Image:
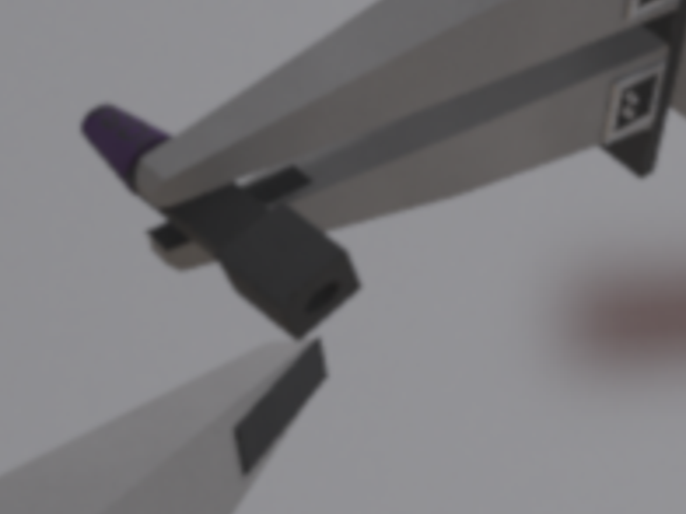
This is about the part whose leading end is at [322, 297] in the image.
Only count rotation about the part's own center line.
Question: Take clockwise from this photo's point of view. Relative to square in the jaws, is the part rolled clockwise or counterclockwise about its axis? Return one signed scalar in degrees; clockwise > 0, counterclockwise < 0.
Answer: -14.1
